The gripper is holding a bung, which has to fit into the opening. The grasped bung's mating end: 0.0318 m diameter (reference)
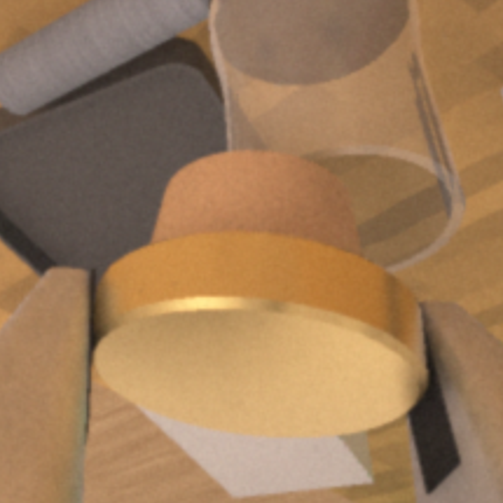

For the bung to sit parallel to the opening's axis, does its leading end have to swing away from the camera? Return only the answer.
Yes

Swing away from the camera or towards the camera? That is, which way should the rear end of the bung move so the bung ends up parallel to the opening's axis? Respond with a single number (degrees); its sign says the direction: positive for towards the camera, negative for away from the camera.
4.2

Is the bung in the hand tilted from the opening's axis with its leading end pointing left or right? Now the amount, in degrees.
Right, 6.1°

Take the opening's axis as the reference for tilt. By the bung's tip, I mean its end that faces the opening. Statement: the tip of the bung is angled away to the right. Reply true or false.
true

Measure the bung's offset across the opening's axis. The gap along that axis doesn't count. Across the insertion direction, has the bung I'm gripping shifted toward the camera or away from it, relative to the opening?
It has shifted toward the camera.

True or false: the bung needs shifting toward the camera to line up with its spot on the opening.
False

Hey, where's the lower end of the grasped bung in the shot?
(255, 204)

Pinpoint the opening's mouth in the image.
(345, 220)

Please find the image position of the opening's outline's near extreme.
(340, 155)

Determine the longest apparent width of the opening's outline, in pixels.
208 px

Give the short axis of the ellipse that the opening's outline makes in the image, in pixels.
120 px

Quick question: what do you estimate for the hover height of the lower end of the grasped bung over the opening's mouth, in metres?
0.0039 m

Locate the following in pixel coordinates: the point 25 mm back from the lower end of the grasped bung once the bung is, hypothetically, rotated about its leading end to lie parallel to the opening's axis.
(268, 348)

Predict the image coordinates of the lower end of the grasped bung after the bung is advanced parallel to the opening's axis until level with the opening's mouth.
(253, 186)
